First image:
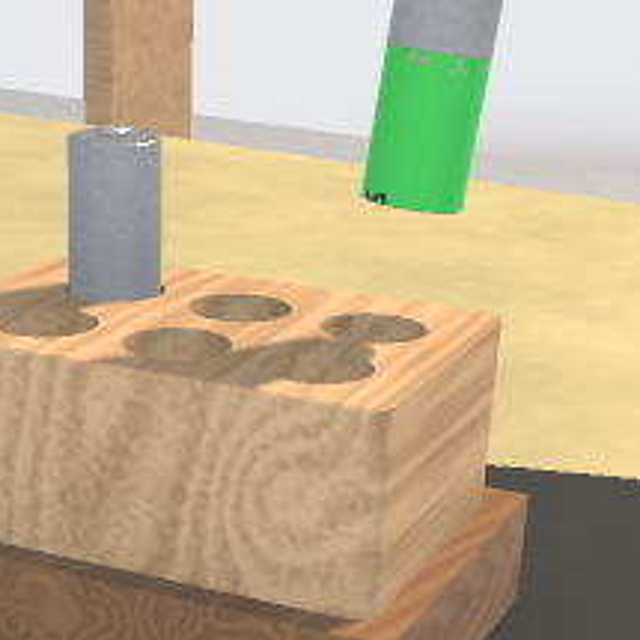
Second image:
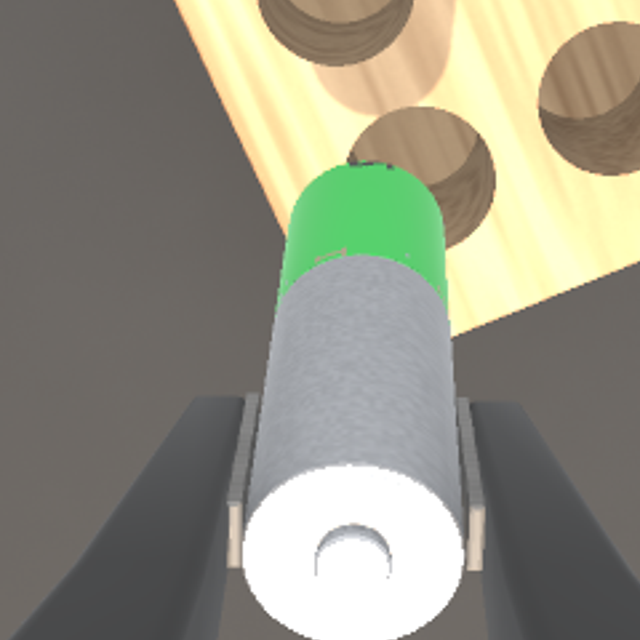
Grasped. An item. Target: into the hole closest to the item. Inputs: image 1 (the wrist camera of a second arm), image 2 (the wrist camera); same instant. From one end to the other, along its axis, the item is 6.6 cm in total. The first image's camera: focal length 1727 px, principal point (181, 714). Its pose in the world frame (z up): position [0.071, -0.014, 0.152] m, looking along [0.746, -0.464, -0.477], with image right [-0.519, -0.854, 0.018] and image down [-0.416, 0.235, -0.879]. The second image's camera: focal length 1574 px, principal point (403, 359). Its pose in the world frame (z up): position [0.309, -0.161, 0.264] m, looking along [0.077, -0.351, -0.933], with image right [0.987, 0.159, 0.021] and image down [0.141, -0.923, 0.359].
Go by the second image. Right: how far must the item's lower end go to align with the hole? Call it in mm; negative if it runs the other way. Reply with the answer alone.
+7
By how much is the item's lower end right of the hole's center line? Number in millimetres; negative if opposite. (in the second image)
-7
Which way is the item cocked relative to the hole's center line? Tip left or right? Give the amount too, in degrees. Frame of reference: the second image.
right, 1°
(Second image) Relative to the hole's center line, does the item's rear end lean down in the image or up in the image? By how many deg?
down, 8°
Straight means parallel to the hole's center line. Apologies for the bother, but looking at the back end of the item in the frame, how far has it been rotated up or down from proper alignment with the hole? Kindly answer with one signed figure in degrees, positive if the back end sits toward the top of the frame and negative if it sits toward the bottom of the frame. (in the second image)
-8°
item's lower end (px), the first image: (411, 205)
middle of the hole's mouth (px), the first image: (373, 327)
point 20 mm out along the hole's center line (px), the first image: (381, 219)
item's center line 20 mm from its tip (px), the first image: (432, 86)
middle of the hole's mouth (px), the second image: (419, 181)
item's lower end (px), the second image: (366, 232)
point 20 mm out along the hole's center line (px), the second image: (424, 223)
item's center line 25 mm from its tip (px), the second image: (362, 331)
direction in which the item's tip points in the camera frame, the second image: [0.00, -0.48, 0.88]
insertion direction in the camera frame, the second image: [-0.02, -0.36, 0.93]
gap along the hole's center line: 24 mm
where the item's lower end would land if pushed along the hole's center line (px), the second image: (366, 181)
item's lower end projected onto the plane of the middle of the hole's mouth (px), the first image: (400, 336)
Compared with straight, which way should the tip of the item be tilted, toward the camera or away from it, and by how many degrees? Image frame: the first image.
Away from the camera, 5°
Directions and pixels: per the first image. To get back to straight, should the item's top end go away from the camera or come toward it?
Toward
